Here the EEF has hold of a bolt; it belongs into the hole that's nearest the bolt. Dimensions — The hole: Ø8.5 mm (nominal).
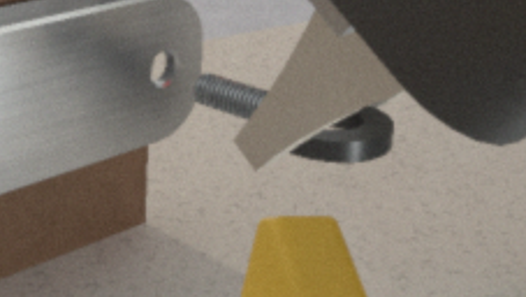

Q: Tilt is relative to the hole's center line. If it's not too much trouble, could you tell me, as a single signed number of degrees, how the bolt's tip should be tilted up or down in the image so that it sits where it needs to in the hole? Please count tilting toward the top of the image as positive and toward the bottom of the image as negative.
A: +2°
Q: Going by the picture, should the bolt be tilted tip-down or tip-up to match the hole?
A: tip-up
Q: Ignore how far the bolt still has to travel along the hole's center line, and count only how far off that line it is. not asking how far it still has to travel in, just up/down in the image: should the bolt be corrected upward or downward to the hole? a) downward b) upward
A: b
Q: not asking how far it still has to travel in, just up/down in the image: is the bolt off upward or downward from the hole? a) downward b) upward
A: a
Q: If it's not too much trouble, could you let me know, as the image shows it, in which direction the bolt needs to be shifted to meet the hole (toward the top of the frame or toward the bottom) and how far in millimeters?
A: Toward the top of the frame, 1.2 mm
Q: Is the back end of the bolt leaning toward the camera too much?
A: No
